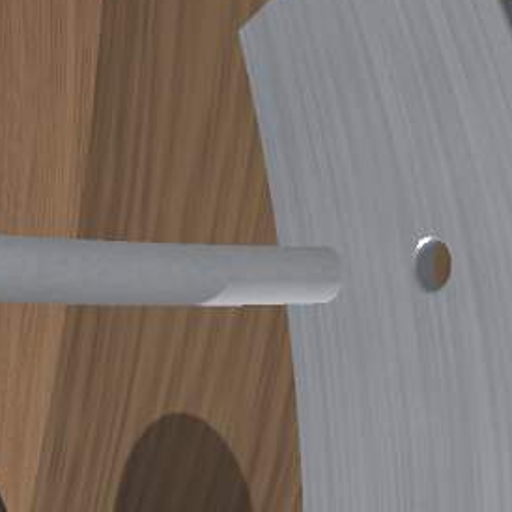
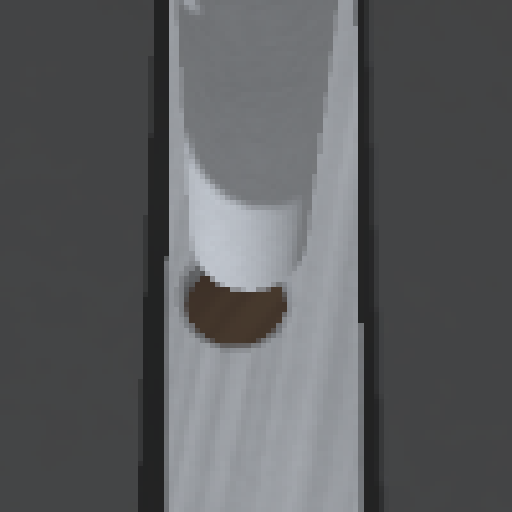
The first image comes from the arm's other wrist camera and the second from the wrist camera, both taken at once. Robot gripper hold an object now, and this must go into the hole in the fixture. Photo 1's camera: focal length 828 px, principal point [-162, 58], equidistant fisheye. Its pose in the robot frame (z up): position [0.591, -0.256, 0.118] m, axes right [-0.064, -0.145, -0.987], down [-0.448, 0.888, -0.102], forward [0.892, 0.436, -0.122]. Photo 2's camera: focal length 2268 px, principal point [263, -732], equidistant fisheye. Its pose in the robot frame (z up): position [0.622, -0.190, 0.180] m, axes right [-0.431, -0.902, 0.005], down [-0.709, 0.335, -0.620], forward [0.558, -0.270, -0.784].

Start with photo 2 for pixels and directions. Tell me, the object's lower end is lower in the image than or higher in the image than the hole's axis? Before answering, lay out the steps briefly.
Tip at [249, 238], hole at [235, 295]
Gap along the axis ≈ 21.5 mm
Pushed straight in, it lands at [249, 312]
Its miss has a component of 16.1 px toward the bottom of the picture
Scale that way ≈ 13.98 px/mm
Offset = 16.1 / 13.98 = 1.2 mm
Answer: lower

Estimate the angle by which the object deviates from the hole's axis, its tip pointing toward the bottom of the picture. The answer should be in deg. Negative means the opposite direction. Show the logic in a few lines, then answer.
Tip at [249, 238]
30 mm back along its center line: [254, 82]
If it were straight, that would be at [248, 88]
The difference has a component of 6.2 px toward the top of the picture
At about 19.88 px/mm, that's 6.2 / 19.88 = 0.3 mm
Its tail end leans asin(0.3 / 30) = 1° that way, so its tip points toward the bottom of the picture
Answer: 1

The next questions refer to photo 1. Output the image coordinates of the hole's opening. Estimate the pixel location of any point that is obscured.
[431, 265]

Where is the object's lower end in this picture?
[328, 274]

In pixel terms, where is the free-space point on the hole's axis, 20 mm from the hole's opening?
[330, 269]

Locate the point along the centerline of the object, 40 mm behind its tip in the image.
[33, 270]

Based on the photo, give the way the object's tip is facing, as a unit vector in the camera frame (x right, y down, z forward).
[0.99, 0.12, 0.12]

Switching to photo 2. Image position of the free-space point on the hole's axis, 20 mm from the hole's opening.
[233, 225]

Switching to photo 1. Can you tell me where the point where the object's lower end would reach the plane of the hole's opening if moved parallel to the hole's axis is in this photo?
[437, 269]
